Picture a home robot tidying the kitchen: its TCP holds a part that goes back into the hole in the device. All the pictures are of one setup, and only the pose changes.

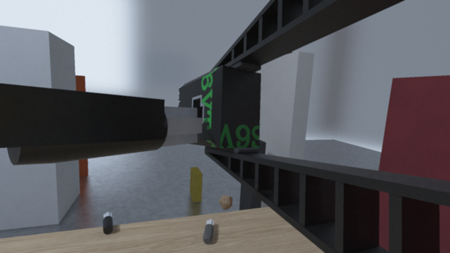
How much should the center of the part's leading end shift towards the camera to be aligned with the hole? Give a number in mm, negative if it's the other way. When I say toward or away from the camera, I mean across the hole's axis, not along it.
-6.1
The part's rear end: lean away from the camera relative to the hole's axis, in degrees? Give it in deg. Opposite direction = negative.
-21
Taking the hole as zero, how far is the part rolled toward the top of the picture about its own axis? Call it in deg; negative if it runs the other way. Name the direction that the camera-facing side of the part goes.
-1
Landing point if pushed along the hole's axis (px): (202, 125)
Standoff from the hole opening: 4.4 mm

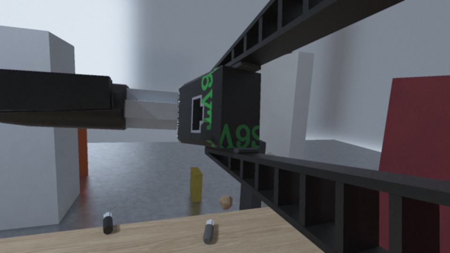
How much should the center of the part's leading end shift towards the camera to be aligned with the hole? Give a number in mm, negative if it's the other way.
-8.0
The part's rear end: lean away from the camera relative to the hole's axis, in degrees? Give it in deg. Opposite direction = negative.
16
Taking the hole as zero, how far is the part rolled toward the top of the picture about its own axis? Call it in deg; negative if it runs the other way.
-9
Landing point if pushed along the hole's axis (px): (205, 113)
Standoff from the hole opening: 10.2 mm

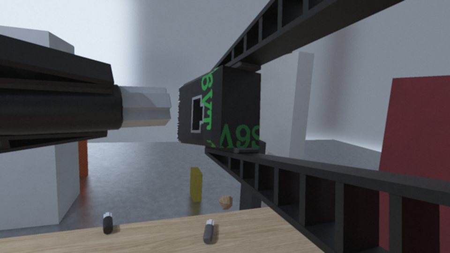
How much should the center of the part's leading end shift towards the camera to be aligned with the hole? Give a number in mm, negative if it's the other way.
0.3
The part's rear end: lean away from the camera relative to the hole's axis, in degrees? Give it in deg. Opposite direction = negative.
-2
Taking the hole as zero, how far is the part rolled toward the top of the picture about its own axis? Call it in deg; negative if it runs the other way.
18
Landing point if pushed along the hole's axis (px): (196, 109)
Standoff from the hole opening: 11.6 mm

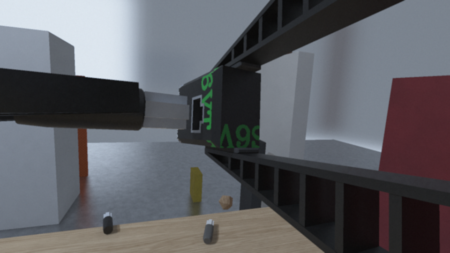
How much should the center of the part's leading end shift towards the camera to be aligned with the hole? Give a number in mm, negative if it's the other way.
0.0
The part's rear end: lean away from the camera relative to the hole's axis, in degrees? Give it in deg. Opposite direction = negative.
0
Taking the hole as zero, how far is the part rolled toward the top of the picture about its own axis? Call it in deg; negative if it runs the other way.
0
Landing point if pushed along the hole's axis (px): (196, 114)
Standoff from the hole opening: 4.9 mm

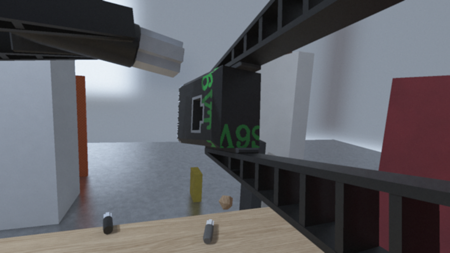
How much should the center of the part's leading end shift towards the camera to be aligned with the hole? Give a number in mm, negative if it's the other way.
5.3
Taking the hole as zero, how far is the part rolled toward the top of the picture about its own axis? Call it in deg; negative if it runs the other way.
4
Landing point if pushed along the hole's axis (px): (196, 64)
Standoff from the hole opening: 7.4 mm

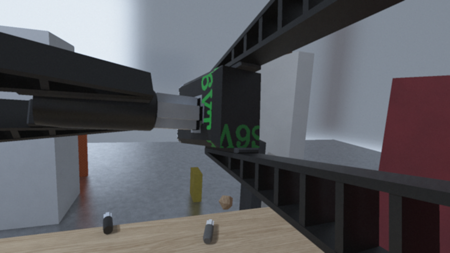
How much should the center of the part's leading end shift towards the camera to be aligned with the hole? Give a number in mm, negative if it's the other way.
-0.1
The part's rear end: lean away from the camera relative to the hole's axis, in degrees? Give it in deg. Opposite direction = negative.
0
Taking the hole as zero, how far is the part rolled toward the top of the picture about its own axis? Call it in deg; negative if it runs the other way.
0
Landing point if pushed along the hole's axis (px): (196, 114)
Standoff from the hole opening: 1.2 mm

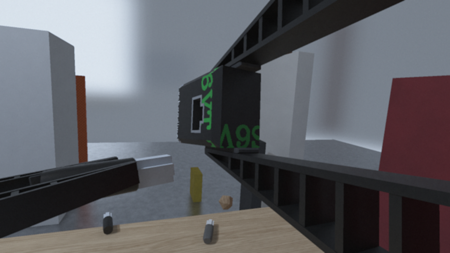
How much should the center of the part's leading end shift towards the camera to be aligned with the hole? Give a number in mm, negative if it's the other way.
23.7
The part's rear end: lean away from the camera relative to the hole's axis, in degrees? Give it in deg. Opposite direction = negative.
1
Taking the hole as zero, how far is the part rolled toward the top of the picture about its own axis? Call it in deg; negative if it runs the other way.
0
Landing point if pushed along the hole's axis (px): (174, 167)
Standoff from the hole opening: 1.7 mm

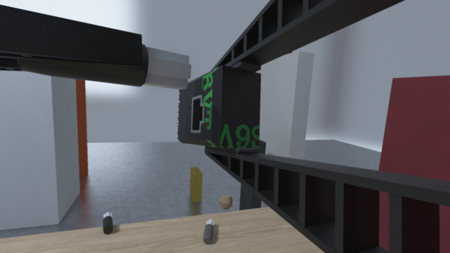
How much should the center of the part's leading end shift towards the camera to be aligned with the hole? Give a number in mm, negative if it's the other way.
3.4
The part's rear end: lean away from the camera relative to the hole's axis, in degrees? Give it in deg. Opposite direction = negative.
-2
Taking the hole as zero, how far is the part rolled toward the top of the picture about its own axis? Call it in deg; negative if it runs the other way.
-6
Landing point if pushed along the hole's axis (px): (197, 75)
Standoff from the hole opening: 4.9 mm
